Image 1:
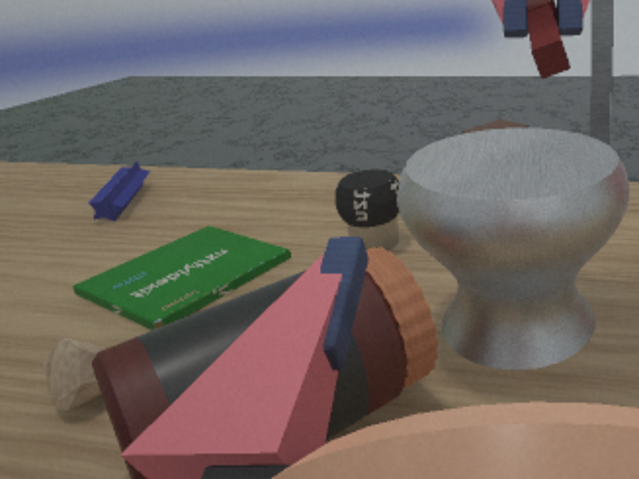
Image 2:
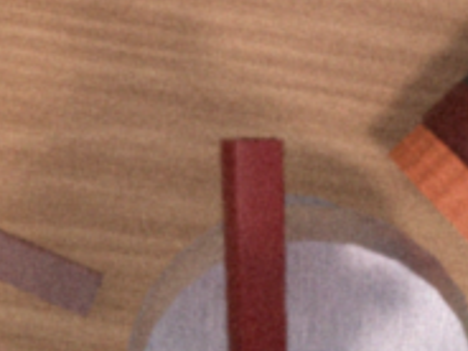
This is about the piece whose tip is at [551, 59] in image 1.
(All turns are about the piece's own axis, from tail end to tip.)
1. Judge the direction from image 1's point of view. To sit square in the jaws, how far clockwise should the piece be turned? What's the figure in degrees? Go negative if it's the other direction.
19

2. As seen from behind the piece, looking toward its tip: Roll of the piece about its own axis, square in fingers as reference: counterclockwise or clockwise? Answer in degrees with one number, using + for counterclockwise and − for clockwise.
-19

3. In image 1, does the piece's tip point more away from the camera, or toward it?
Toward

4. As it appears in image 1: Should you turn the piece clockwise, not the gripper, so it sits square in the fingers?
Yes
